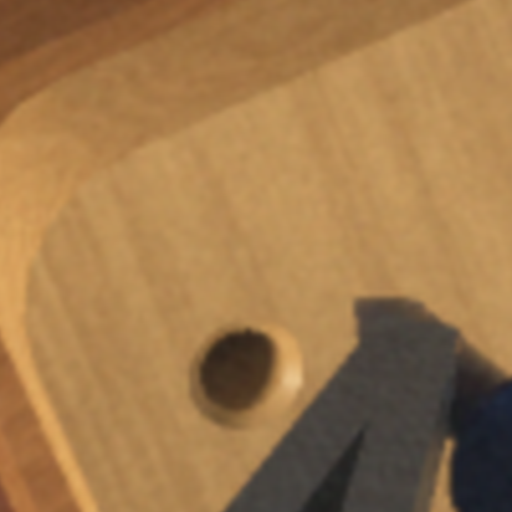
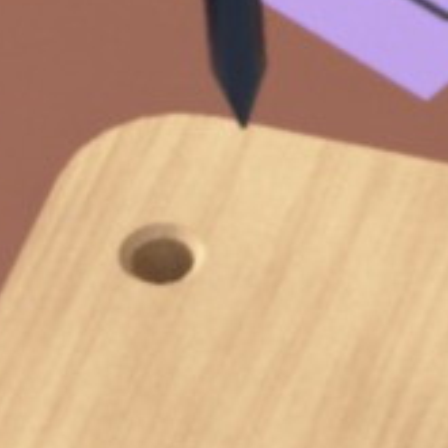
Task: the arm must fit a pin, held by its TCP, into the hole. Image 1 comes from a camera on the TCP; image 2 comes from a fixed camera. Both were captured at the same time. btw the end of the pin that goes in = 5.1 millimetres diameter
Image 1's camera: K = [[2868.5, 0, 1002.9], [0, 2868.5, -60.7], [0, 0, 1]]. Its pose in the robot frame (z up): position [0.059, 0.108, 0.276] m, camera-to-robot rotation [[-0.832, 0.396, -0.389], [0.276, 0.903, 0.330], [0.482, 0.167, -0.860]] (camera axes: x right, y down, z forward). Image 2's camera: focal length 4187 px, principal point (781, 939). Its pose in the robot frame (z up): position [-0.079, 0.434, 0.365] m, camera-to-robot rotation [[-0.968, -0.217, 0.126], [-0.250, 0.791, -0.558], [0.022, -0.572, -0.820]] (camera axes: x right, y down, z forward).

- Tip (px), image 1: (358, 303)
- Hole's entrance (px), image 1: (246, 374)
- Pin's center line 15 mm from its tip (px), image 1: (436, 370)
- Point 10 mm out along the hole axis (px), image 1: (285, 419)
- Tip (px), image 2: (243, 126)
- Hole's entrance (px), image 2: (161, 253)
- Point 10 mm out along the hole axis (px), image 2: (150, 174)
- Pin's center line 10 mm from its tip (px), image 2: (236, 44)
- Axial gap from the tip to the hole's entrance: 12.1 mm
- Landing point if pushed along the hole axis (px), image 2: (254, 222)
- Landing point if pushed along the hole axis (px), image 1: (308, 255)
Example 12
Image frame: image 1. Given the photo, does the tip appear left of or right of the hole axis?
Right
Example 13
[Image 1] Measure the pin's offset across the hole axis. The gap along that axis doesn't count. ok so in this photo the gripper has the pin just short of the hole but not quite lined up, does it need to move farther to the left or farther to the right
farther to the left
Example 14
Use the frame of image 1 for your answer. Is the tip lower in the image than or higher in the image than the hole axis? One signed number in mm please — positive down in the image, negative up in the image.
-7.8
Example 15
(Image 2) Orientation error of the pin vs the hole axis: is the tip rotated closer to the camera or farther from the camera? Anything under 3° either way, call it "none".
none
